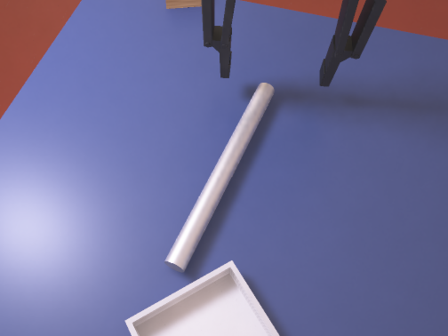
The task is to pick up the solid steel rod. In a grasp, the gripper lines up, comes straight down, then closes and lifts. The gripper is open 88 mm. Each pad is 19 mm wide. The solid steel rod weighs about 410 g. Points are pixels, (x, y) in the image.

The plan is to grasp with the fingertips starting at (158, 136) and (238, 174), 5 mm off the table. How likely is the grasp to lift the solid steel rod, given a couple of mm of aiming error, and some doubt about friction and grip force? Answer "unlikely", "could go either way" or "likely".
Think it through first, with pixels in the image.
Way in: clear.
The fingers overlap it by 13 mm from their tips.
Width at the pads: 17 mm
Once gripped, the pads press on it head-on.
Weight: about 410 g
Center of mass: (225, 167), 2 mm horizontally from the middle of where it's gripped
The pads can hold that.
Answer: likely
